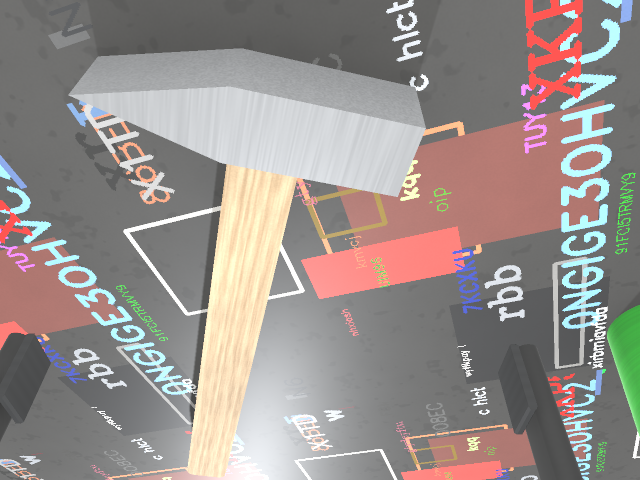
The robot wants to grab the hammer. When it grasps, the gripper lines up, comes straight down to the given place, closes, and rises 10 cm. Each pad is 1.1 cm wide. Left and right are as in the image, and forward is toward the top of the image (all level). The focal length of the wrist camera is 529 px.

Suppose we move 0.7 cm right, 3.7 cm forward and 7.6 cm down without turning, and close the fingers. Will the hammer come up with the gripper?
No

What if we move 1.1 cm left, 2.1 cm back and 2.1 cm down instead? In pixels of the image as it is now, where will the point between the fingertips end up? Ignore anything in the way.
[245, 335]

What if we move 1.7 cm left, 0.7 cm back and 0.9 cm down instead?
[210, 337]
